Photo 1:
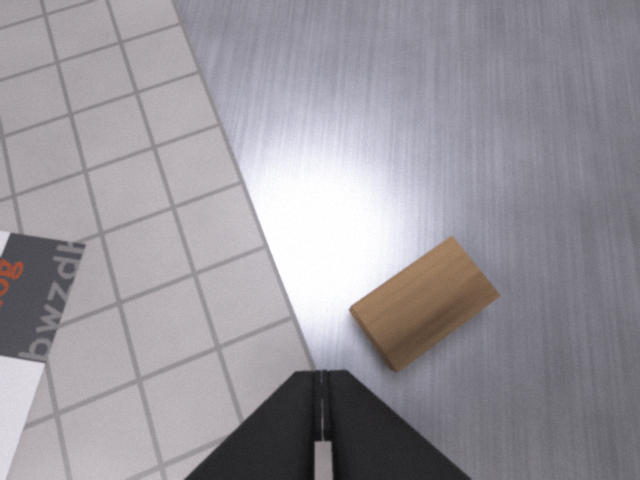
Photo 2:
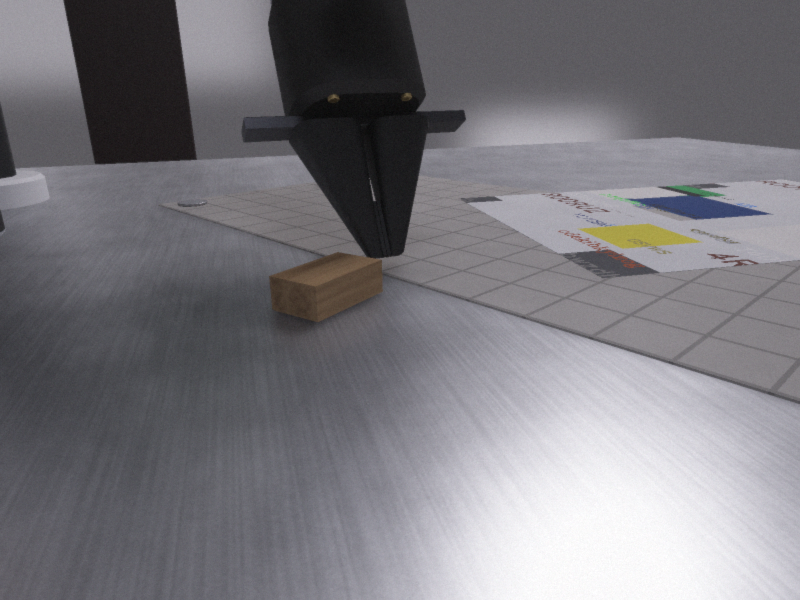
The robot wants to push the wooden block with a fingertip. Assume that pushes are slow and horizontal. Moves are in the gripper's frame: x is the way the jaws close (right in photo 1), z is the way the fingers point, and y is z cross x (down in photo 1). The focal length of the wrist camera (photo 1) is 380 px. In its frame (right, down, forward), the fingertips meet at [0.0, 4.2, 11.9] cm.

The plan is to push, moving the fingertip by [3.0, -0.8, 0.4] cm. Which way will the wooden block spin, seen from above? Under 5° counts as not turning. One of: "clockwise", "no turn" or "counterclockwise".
counterclockwise

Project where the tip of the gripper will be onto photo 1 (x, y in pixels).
[416, 341]

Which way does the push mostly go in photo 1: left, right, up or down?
right

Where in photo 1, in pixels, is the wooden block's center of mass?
[420, 303]

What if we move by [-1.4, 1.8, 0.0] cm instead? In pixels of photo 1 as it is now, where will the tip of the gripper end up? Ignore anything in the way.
[277, 426]
